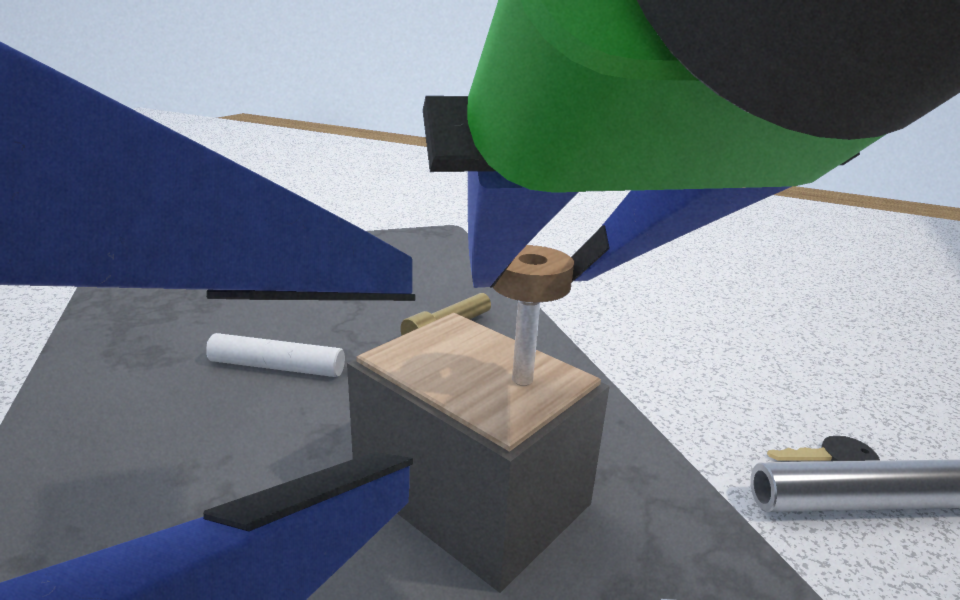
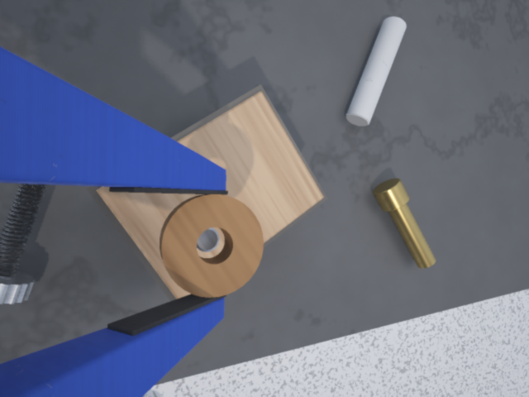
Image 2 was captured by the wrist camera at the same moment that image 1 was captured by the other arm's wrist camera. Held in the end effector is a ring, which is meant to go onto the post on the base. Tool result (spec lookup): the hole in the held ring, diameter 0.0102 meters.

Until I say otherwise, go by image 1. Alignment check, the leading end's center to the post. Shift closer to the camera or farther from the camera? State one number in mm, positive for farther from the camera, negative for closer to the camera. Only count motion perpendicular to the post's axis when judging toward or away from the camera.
0.9
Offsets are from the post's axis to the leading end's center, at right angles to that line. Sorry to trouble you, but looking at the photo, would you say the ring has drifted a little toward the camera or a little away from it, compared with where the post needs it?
toward
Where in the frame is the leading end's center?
(530, 285)
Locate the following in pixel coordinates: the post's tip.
(529, 298)
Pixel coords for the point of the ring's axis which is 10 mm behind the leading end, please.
(533, 259)
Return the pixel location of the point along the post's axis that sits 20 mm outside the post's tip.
(533, 246)
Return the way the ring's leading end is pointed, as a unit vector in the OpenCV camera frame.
[-0.04, 0.90, 0.43]
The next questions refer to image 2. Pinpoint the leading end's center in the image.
(208, 241)
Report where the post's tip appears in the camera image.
(207, 239)
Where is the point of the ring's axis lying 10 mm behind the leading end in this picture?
(215, 245)
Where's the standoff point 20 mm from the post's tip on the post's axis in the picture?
(221, 248)
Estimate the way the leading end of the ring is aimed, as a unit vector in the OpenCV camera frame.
[-0.35, -0.01, 0.94]
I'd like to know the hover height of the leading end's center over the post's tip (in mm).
5.7
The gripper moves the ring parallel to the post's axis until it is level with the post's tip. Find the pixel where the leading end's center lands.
(204, 239)
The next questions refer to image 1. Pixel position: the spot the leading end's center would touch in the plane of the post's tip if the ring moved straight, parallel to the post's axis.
(529, 299)
